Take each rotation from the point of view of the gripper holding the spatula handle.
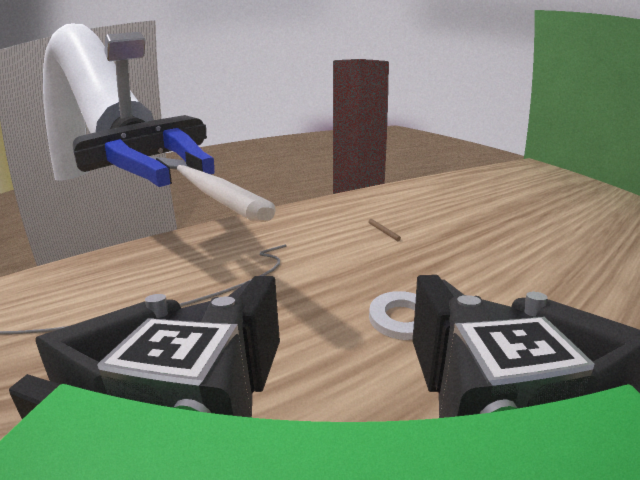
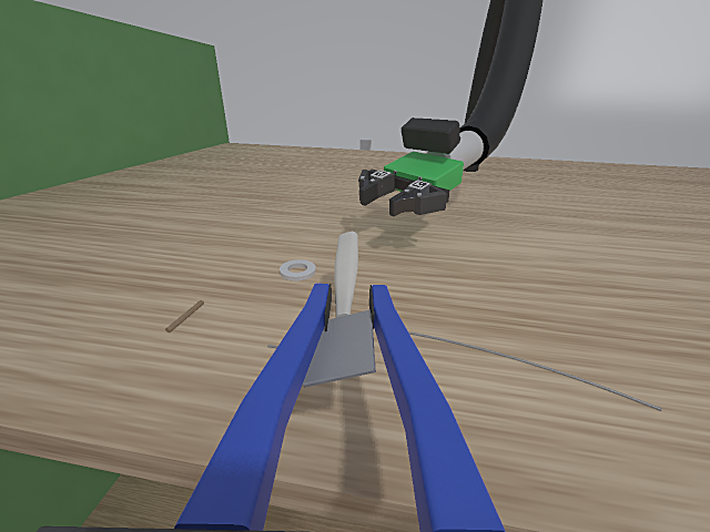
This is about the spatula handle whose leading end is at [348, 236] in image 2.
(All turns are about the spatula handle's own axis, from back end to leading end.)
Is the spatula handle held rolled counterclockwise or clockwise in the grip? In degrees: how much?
18° counterclockwise

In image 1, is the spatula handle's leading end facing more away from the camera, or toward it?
toward
